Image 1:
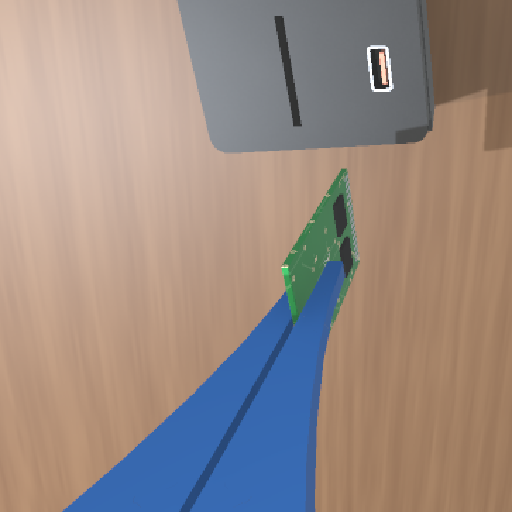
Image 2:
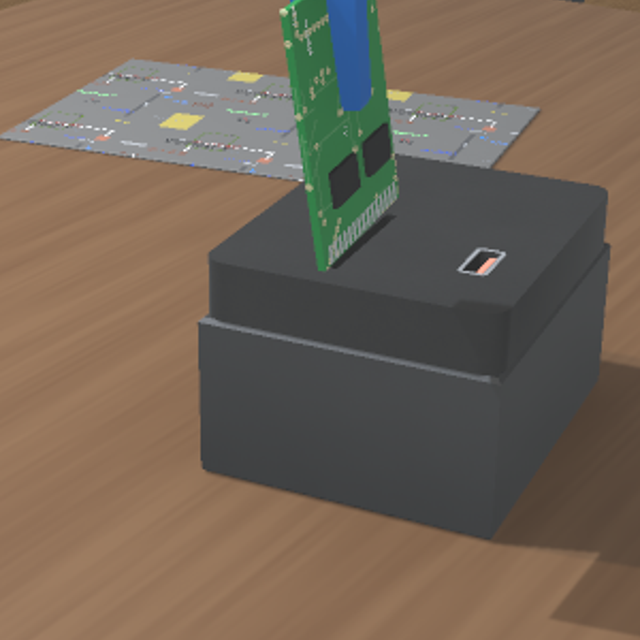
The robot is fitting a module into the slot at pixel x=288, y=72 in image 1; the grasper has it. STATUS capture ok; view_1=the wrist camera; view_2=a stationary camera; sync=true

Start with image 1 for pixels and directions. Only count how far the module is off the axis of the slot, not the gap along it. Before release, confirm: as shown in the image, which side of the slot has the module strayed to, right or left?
Right
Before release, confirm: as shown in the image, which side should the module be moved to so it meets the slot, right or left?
Left
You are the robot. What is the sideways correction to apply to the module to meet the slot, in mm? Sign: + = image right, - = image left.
-17 mm
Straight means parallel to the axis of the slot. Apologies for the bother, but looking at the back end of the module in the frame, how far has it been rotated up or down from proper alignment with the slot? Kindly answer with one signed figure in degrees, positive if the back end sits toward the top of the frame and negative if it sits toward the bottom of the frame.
-6°
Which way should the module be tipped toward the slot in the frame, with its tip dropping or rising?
dropping
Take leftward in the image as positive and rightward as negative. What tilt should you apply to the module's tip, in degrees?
6°
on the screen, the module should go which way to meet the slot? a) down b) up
b
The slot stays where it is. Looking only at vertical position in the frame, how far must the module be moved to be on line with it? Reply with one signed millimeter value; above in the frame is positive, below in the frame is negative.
+40 mm
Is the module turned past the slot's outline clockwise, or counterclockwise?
clockwise
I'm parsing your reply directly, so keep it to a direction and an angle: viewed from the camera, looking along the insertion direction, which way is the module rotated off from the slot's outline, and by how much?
clockwise 2°
